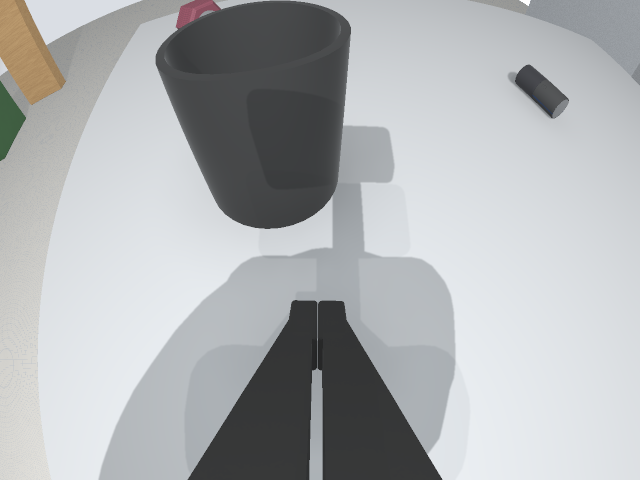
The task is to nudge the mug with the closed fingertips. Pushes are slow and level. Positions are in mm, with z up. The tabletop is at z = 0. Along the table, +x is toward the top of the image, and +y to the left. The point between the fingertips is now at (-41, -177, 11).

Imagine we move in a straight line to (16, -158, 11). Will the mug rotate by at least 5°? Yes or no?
No
